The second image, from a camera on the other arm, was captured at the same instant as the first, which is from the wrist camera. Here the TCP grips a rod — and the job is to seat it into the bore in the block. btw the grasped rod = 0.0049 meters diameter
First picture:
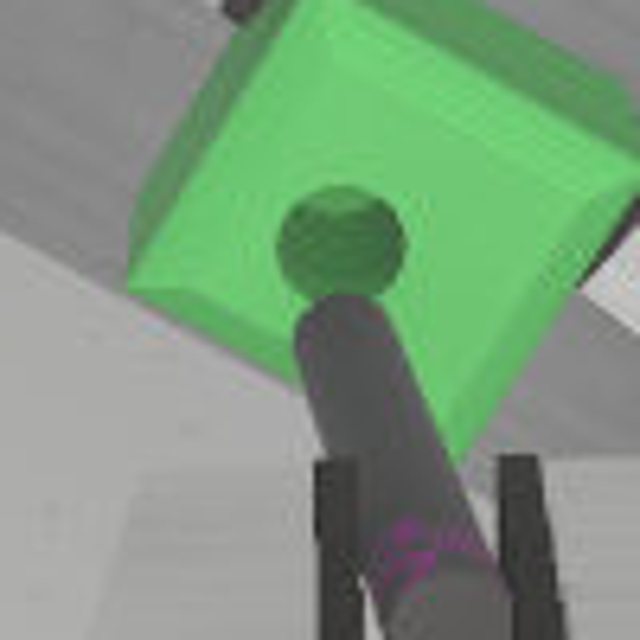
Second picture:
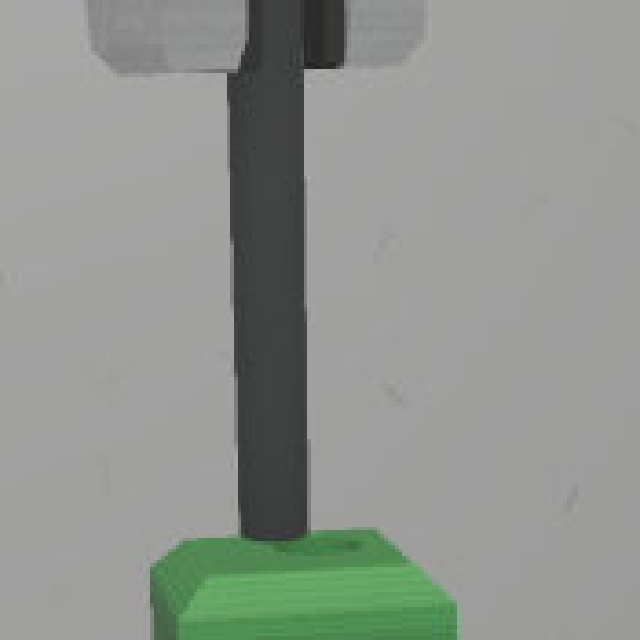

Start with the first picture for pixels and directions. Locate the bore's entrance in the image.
(341, 247)
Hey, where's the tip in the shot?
(343, 342)
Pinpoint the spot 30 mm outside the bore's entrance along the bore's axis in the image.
(351, 494)
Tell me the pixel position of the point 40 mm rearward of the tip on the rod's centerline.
(441, 604)
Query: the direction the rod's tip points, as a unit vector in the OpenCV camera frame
[-0.08, -0.25, 0.96]
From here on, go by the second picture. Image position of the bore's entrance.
(318, 546)
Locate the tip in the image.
(274, 531)
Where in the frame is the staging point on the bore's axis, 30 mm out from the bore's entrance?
(306, 95)
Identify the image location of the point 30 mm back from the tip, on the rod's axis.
(265, 94)
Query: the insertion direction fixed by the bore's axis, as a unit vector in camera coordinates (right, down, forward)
[0.04, 0.97, 0.26]
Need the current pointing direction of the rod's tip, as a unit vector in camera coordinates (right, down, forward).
[0.03, 0.92, 0.39]
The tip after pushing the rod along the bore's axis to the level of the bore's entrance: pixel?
(274, 537)
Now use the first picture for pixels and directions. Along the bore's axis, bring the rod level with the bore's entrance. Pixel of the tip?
(343, 339)
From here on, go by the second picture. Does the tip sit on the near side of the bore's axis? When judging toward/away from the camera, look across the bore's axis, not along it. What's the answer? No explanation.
no
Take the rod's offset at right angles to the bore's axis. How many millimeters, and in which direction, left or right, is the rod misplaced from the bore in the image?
3.0 mm, left
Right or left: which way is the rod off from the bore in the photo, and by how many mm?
Left, 3.0 mm
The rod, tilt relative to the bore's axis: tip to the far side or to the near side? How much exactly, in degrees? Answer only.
far side, 8°
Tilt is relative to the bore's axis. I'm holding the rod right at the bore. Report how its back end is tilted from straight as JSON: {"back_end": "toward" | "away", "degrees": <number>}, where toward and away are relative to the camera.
{"back_end": "toward", "degrees": 8}
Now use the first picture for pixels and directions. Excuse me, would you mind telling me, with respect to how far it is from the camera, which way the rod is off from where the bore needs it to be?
Too far from the camera
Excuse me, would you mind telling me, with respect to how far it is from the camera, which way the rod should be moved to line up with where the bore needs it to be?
Nearer the camera
